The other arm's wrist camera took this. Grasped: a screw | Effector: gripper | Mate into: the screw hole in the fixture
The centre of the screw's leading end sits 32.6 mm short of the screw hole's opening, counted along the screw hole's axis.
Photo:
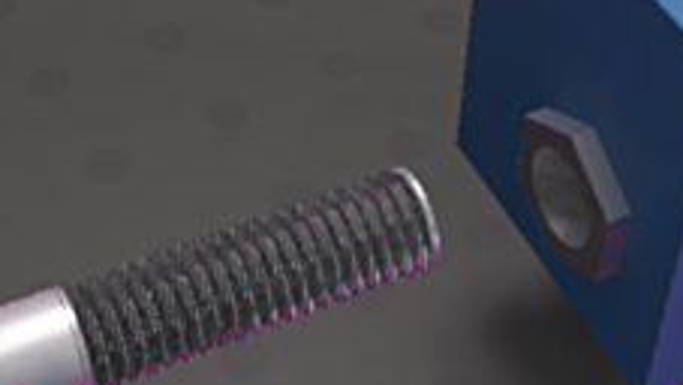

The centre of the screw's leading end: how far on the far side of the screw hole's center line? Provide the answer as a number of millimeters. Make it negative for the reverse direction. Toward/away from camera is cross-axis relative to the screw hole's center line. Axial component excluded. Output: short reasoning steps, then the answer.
Tip at (416, 217), screw hole at (560, 197)
Gap along the axis ≈ 32.6 mm
Pushed straight in, it lands at (566, 159)
Its miss has a component of 19.8 px toward the camera
Scale that way ≈ 2.21 px/mm
Offset = 19.8 / 2.21 = 9.0 mm
So: -9.0
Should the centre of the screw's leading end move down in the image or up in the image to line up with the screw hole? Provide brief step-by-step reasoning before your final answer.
Tip at (416, 217), screw hole at (560, 197)
Gap along the axis ≈ 32.6 mm
Pushed straight in, it lands at (566, 159)
Its miss has a component of 32.9 px up in the image
Scale that way ≈ 5.24 px/mm
Offset = 32.9 / 5.24 = 6.3 mm
So: down
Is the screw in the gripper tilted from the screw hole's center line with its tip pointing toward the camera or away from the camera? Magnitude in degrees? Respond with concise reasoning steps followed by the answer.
If it were straight, the screw would be seen about 70° from end-on
It's seen about 70° from end-on
Its back end leans 70 - 70 = 0°
So: 0°
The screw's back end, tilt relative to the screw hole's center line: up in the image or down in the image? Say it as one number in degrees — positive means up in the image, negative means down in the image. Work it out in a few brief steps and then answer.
Tip at (416, 217)
50 mm back along its center line: (154, 313)
If it were straight, that would be at (155, 316)
The difference has a component of 3.1 px up in the image
At about 5.97 px/mm, that's 3.1 / 5.97 = 0.5 mm
Its back end leans asin(0.5 / 50) = 1° that way, so its tip points down in the image
So: 1
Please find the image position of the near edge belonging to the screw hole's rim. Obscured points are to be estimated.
(581, 189)
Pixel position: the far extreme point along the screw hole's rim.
(539, 204)
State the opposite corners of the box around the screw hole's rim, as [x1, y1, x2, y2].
[532, 147, 589, 247]
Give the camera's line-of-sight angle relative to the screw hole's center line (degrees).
65°
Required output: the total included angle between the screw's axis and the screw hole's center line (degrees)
1°
